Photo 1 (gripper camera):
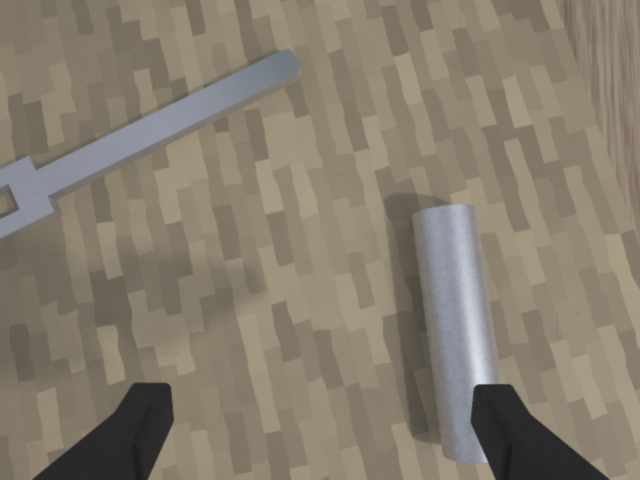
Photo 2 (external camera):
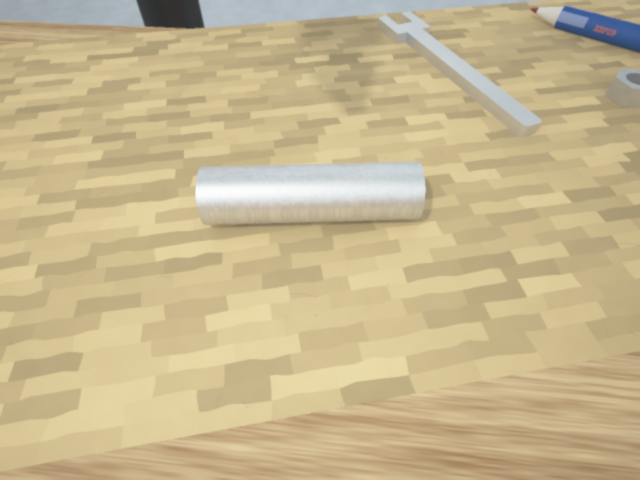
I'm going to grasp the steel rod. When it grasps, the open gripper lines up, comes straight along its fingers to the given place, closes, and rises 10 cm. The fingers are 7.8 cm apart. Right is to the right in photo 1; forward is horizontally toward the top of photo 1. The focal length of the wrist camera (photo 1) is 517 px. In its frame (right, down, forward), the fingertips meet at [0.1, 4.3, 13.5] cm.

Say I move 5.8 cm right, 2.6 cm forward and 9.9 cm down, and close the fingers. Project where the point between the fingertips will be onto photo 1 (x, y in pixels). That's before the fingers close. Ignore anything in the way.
[449, 308]

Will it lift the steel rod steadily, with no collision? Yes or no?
Yes

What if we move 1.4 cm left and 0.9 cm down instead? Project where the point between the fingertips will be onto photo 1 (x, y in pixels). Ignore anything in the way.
[270, 398]

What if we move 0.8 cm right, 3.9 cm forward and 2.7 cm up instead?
[357, 242]

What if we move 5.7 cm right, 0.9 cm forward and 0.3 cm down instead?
[534, 367]

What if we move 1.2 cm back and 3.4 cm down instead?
[322, 423]
